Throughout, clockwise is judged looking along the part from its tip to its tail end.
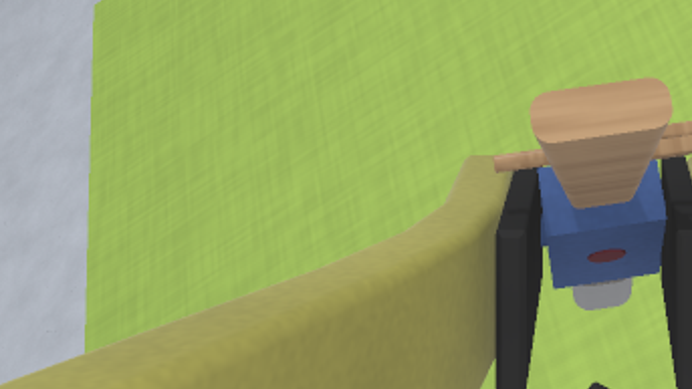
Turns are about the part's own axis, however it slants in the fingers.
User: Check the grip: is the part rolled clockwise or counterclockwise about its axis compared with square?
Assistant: clockwise
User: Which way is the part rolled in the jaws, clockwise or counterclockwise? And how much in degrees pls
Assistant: clockwise, 8°
